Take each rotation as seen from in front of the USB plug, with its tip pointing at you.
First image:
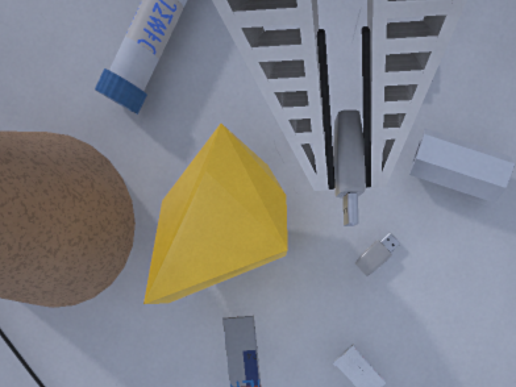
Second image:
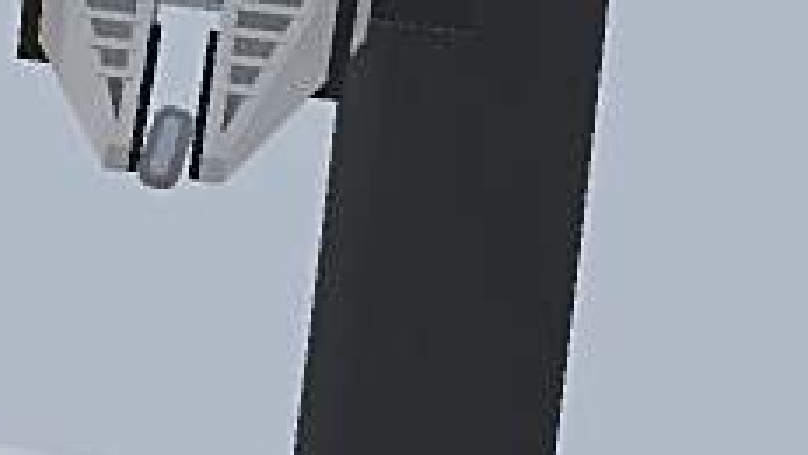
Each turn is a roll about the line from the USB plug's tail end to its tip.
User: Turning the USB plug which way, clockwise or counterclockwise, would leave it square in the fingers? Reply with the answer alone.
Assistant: counterclockwise

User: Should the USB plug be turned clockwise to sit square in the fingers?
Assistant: no

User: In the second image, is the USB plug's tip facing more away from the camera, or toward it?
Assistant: toward
